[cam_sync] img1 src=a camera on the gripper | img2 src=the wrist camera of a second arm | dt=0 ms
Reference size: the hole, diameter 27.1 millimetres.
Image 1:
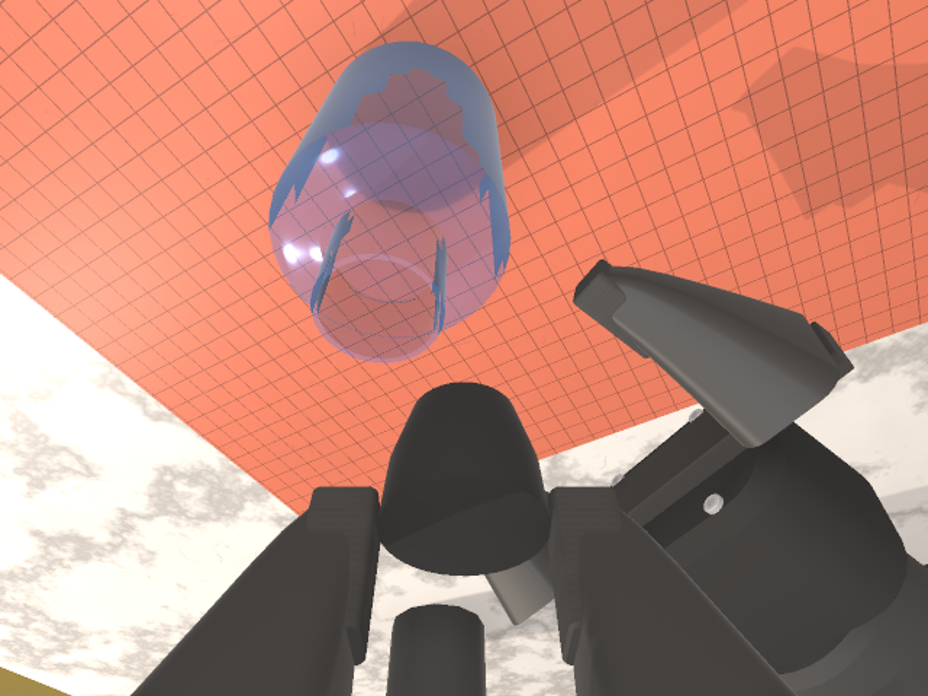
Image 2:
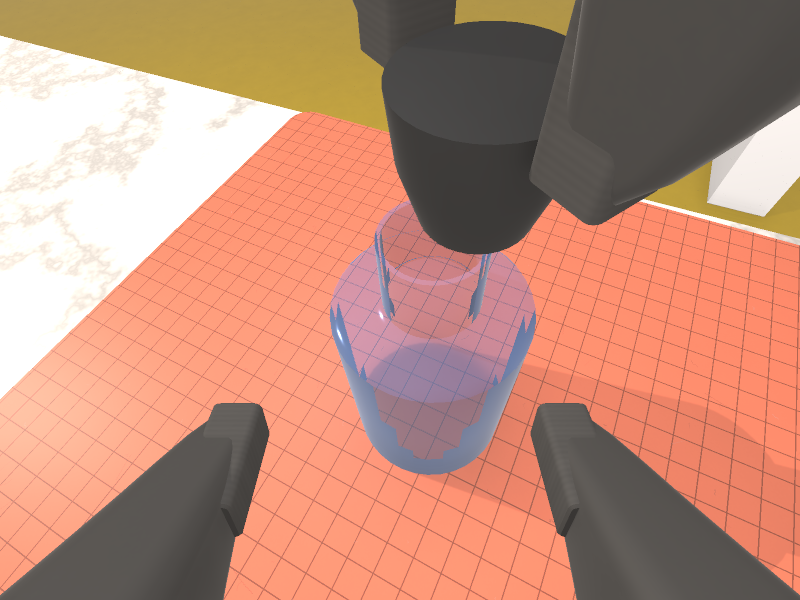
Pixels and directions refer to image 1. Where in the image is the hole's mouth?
(378, 312)
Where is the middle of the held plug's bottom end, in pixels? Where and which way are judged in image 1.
(463, 419)
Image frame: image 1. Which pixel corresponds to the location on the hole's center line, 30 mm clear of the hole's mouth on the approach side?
(359, 407)
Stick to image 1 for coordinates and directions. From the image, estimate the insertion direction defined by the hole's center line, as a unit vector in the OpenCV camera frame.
[0.00, -0.63, 0.78]
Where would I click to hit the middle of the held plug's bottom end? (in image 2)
(475, 209)
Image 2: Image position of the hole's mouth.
(433, 237)
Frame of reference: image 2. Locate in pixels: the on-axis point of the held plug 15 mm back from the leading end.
(483, 135)
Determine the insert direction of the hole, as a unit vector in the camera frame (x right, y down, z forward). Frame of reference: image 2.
[0.04, 0.56, 0.83]
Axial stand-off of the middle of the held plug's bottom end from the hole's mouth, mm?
28 mm
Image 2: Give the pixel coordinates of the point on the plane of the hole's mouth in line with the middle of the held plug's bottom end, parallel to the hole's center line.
(463, 299)
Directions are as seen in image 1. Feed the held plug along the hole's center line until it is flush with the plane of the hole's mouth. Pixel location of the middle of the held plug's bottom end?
(463, 331)
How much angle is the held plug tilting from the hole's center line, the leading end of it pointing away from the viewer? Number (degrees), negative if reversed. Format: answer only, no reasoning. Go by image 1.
-1
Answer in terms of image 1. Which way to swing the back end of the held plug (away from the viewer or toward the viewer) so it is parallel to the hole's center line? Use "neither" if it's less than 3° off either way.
neither
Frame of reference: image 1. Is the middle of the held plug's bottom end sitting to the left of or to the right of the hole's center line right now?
Right
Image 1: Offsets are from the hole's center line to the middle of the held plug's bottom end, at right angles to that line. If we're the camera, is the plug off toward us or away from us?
away from us
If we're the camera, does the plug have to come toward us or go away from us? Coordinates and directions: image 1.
toward us
